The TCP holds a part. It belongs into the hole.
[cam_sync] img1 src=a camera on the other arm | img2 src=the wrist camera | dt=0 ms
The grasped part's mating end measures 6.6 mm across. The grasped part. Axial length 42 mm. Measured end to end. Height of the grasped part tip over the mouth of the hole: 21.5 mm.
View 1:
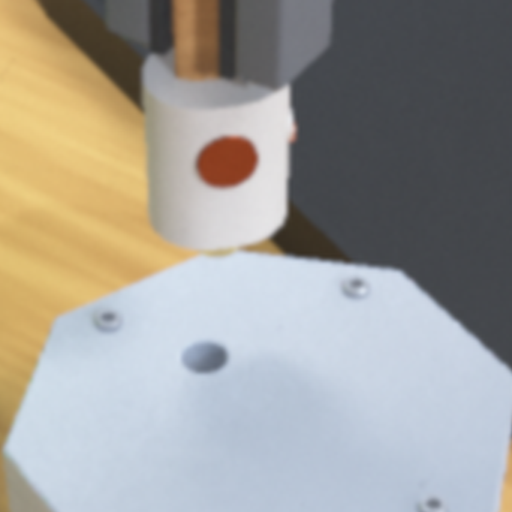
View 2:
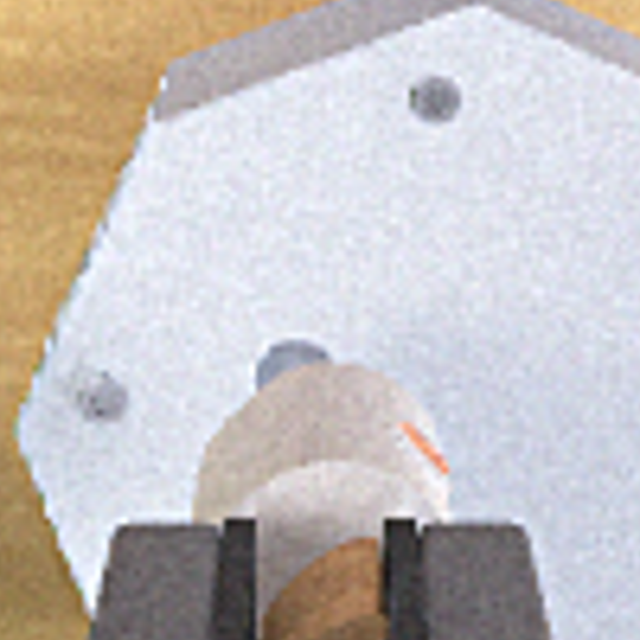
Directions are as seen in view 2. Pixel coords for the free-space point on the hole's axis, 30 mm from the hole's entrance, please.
[291, 497]
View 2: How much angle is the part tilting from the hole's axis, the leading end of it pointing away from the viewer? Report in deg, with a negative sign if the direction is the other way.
-1
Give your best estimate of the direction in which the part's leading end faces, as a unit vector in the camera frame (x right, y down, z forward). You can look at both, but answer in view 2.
[0.00, -0.22, 0.97]
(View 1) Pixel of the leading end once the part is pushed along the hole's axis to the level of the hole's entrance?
[217, 357]
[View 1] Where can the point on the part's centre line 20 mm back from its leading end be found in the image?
[216, 125]
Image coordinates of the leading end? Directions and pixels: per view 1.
[217, 243]
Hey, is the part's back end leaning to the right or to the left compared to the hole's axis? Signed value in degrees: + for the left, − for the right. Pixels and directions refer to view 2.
0
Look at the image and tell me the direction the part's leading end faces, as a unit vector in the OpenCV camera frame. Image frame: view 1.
[0.06, 0.63, 0.77]
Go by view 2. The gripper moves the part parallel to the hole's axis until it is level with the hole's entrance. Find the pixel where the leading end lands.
[317, 374]
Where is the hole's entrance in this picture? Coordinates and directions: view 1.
[204, 355]
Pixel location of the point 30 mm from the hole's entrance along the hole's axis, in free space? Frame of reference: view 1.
[202, 192]
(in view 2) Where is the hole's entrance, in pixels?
[295, 381]
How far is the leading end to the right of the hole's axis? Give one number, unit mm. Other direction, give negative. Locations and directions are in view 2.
2
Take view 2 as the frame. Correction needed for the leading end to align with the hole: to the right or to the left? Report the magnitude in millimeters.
2 mm left
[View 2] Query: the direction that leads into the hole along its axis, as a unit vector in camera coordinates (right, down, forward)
[0.00, -0.21, 0.98]
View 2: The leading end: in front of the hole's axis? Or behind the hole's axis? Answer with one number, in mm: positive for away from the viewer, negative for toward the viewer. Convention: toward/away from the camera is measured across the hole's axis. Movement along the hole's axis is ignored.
-1
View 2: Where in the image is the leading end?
[318, 453]
